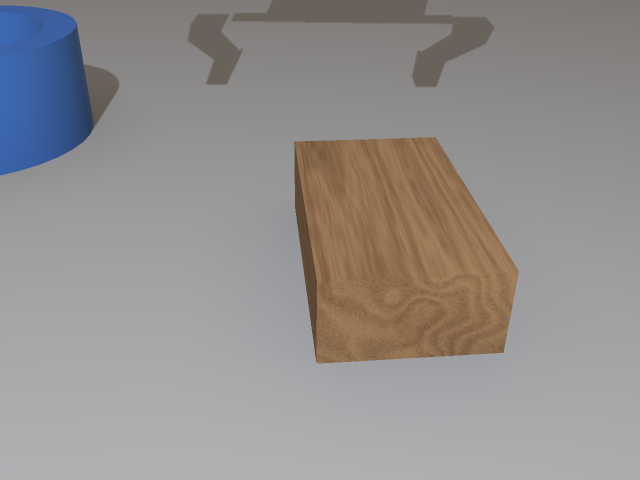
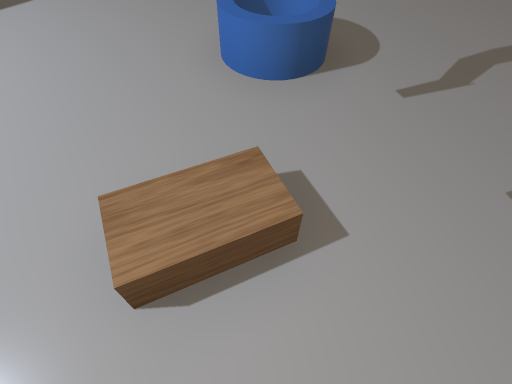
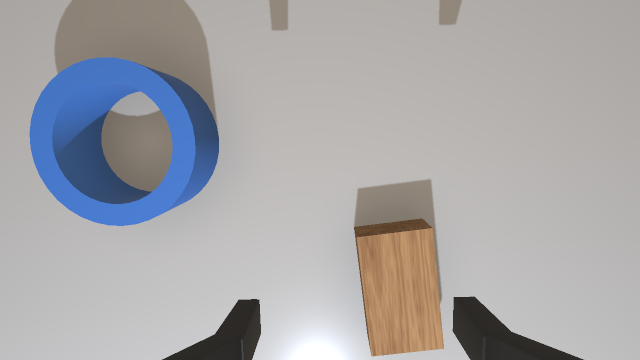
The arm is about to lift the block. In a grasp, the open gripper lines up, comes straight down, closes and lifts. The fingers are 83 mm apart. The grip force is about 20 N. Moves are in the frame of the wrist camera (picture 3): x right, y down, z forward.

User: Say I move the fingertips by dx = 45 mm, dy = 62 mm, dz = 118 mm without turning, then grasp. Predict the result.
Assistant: It's held firmly, and lifts cleanly.

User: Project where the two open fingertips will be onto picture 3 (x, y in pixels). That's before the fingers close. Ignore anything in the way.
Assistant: (344, 337) and (453, 336)

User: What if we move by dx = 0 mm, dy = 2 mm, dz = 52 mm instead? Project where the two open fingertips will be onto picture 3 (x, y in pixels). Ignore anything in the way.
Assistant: (275, 285) and (419, 283)

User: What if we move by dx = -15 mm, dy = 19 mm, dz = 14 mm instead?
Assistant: (234, 343) and (410, 342)

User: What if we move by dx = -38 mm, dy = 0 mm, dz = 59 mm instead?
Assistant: (213, 278) and (351, 276)

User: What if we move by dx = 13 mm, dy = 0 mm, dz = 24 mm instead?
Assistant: (293, 297) and (459, 295)

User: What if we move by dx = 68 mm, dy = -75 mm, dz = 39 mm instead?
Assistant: (397, 150) and (552, 146)

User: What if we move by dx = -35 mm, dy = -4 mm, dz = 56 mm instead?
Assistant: (217, 273) and (357, 271)

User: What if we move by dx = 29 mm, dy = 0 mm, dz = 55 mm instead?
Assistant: (325, 280) and (466, 278)

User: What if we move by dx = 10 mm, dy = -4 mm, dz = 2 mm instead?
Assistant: (283, 305) and (474, 303)
